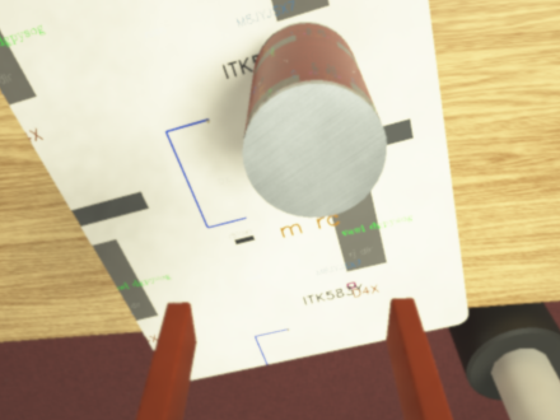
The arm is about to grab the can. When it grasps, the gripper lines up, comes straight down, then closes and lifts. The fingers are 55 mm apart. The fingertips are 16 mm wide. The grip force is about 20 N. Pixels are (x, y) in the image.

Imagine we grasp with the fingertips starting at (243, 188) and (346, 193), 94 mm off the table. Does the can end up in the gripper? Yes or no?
No
